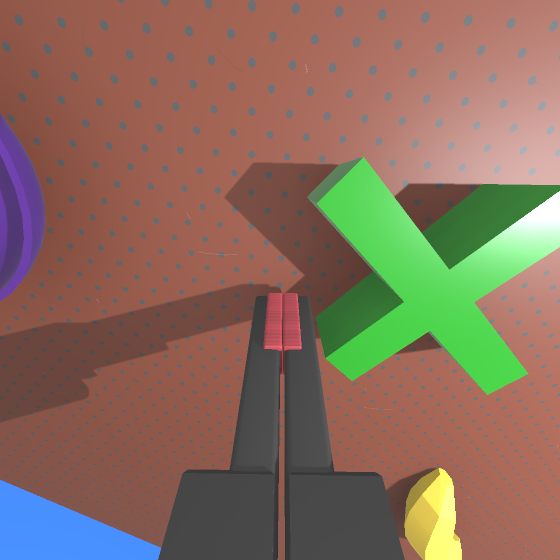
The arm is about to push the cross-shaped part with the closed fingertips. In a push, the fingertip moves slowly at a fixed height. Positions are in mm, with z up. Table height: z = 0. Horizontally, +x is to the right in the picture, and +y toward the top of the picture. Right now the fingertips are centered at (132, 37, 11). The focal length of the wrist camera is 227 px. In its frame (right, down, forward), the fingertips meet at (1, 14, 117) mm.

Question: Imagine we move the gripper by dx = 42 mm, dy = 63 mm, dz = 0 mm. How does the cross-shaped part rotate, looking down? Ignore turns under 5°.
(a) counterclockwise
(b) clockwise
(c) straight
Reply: b

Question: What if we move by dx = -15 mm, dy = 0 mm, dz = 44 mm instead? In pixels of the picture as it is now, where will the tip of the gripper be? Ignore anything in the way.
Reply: (236, 372)
